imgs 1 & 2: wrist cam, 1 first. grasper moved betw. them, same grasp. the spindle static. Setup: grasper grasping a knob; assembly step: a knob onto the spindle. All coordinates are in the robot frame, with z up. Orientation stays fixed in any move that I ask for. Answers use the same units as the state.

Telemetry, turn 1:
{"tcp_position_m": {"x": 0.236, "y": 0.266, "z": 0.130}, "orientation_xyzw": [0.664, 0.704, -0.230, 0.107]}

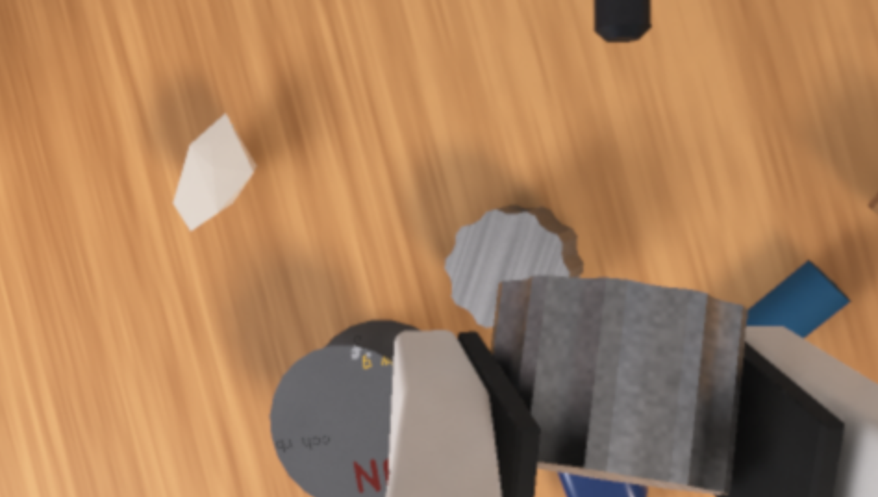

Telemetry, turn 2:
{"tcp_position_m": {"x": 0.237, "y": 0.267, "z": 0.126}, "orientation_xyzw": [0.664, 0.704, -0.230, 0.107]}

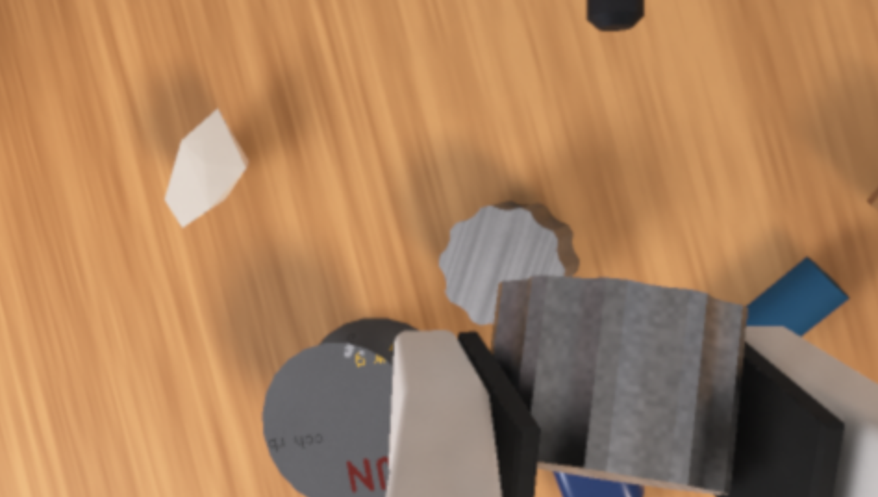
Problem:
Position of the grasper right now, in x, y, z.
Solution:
{"x": 0.237, "y": 0.267, "z": 0.126}
